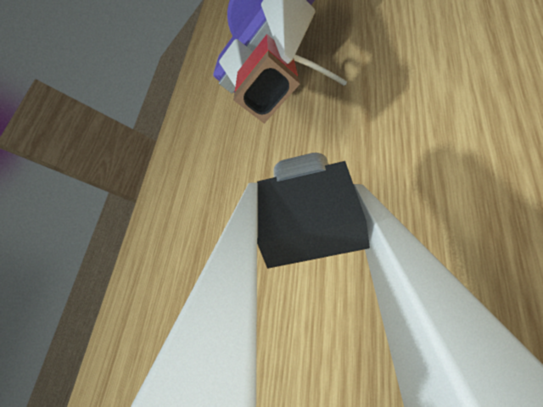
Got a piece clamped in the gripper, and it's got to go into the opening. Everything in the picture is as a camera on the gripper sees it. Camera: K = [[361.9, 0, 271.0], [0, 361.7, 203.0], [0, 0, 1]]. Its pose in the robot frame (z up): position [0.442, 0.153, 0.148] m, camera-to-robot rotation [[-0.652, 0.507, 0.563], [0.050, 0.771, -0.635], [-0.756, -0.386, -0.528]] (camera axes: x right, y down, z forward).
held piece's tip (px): (301, 170)
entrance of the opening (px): (266, 92)
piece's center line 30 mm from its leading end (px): (310, 224)
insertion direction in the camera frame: [-0.03, -0.62, 0.78]
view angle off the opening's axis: 21°
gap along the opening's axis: 50.4 mm
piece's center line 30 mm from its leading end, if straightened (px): (310, 224)
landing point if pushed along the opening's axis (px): (291, 112)

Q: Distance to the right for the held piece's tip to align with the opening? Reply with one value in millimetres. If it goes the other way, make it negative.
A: -10.9

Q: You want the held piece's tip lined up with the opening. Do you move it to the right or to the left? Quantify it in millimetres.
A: left, 10.9 mm

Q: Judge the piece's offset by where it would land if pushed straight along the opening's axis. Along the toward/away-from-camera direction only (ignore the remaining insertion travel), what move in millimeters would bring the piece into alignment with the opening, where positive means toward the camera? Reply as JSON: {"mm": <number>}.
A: {"mm": 11.6}

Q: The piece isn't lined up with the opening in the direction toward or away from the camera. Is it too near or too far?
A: Too far

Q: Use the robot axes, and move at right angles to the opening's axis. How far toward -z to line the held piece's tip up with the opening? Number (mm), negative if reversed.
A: -15.7

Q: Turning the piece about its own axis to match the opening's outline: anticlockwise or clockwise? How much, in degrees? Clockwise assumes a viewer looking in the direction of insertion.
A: anticlockwise, 35°

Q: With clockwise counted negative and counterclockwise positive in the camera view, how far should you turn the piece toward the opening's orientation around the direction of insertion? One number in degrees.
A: +35°

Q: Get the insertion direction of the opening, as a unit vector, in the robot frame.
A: [0.15, -0.98, -0.15]

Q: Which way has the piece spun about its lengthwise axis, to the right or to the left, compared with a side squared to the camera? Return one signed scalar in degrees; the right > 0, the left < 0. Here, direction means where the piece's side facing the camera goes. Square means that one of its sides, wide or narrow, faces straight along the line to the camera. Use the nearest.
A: -4

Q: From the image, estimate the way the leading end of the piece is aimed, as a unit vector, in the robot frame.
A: [0.14, -0.98, -0.15]

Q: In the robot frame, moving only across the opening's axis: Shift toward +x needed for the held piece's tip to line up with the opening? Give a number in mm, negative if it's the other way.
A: 0.3

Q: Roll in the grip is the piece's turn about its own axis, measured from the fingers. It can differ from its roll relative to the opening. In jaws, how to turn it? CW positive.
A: +17°
